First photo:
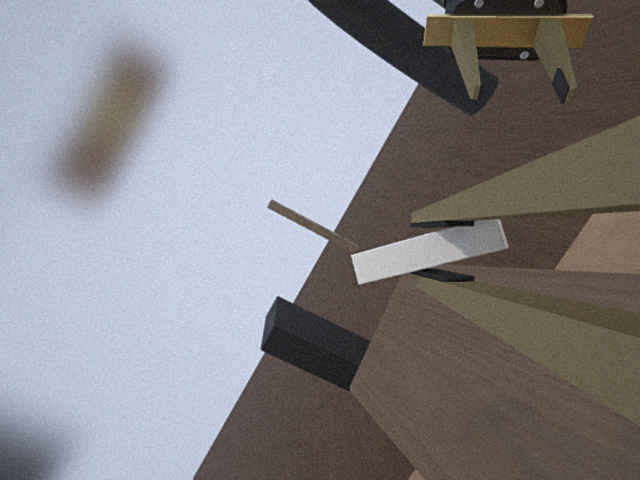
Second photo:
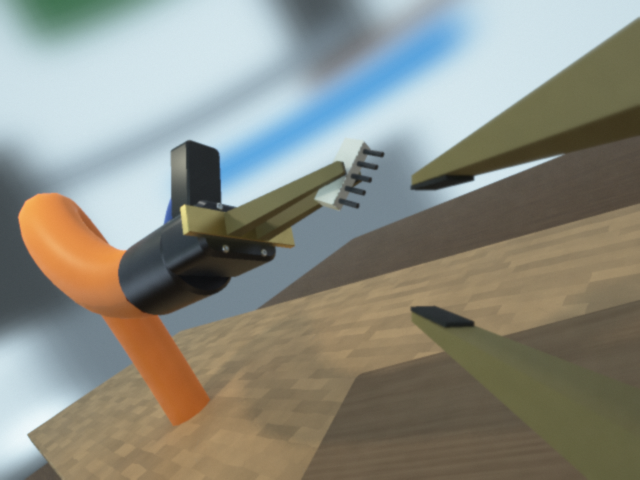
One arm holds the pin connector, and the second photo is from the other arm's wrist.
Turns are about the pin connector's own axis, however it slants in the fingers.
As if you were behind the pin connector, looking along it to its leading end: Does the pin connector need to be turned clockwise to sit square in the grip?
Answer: Yes
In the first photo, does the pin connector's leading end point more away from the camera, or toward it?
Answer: Away
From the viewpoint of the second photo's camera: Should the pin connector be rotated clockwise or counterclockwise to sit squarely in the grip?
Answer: Counterclockwise
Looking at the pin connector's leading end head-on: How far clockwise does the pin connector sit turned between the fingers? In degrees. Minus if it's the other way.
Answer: 16
